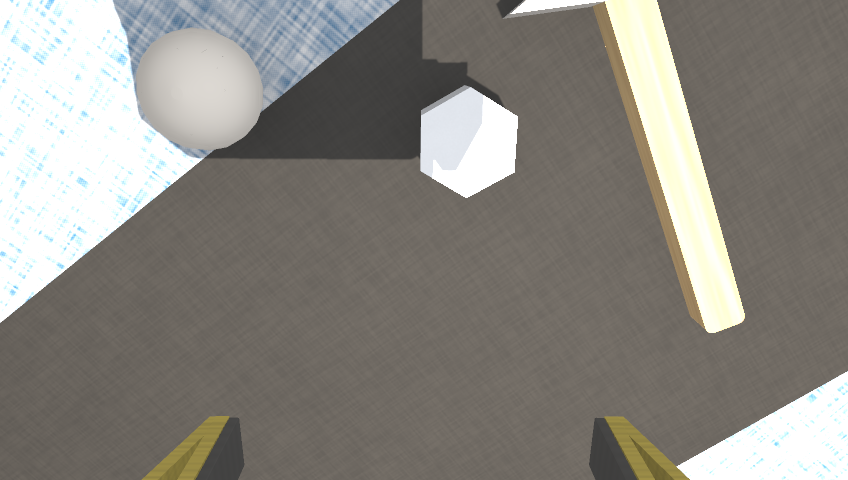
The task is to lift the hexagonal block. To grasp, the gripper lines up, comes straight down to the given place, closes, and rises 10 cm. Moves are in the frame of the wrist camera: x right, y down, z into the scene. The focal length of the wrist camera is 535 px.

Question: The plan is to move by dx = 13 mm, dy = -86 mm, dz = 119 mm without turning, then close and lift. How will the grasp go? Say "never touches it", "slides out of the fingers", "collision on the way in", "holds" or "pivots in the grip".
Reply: holds

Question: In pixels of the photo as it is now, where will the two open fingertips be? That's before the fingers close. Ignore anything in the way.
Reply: (377, 110) and (530, 111)
